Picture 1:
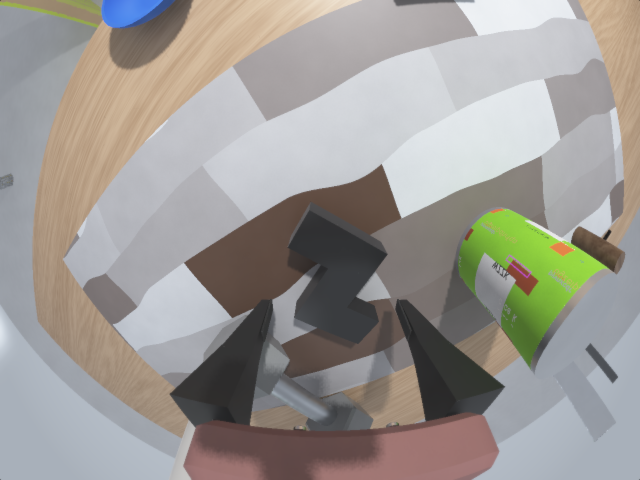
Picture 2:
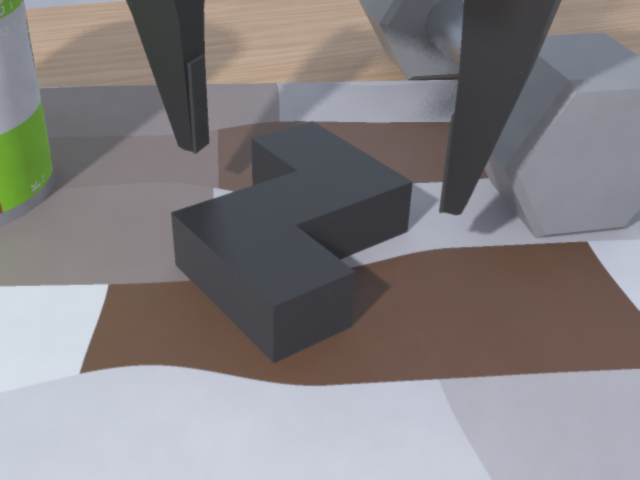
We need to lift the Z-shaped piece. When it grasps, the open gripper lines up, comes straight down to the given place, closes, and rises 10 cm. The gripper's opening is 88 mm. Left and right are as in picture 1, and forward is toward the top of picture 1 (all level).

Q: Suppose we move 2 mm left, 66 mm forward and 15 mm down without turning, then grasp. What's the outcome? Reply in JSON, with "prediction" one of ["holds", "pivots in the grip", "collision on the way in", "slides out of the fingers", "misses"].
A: {"prediction": "slides out of the fingers"}

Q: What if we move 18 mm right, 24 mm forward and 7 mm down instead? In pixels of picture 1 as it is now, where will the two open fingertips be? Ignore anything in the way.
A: (297, 270) and (422, 269)

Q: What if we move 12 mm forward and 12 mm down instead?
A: (274, 280) and (394, 280)

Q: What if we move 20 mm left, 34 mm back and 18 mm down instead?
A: (257, 321) and (360, 323)

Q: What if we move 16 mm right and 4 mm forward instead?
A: (294, 300) and (417, 298)

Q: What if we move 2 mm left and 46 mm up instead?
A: (256, 352) and (411, 351)
